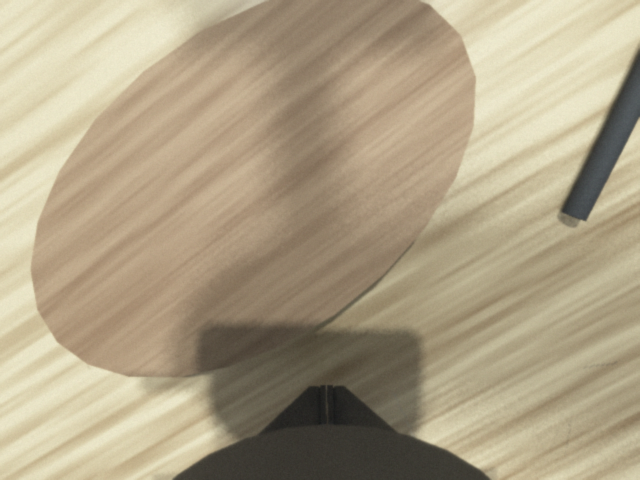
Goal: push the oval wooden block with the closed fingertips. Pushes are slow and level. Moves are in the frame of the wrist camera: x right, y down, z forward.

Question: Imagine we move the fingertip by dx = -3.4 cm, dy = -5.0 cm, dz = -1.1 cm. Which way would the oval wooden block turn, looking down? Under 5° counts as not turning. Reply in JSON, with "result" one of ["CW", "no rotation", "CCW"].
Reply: {"result": "CW"}

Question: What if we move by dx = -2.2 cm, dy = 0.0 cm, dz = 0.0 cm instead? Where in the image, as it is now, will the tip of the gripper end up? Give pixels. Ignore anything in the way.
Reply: (248, 392)
